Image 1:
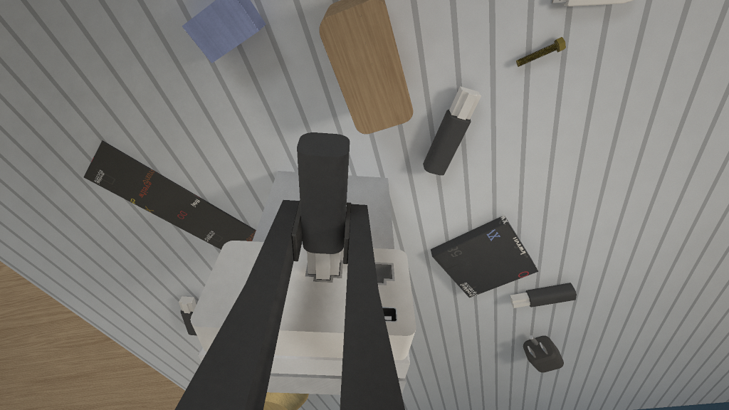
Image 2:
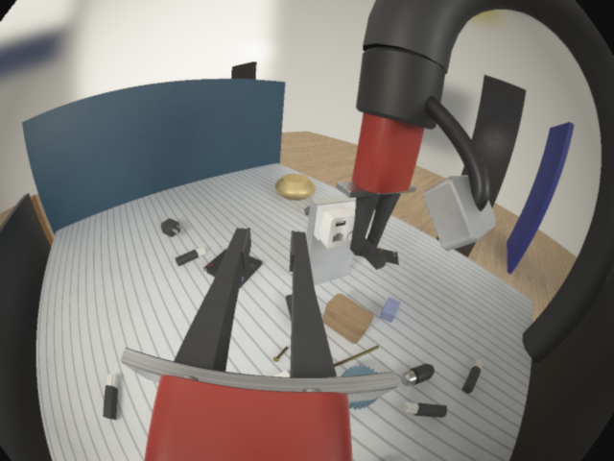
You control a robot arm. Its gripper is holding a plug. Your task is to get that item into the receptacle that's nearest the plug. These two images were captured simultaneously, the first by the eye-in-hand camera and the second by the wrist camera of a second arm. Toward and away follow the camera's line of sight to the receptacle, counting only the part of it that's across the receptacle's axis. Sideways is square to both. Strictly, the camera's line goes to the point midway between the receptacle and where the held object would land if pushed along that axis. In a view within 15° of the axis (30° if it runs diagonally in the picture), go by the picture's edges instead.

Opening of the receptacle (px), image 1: (324,268)
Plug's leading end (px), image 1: (324,268)
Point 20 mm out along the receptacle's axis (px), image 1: (324,230)
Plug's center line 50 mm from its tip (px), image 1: (324,156)
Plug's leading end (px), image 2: (352,235)
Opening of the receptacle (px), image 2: (352,235)
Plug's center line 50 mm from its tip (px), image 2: (379,261)
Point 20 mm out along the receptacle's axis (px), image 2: (362,244)
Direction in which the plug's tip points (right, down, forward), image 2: [-0.40, -0.54, 0.74]
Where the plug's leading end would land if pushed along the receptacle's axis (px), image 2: (352,234)
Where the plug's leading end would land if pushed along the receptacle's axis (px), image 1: (324,268)
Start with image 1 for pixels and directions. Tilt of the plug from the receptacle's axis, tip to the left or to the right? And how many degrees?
0°
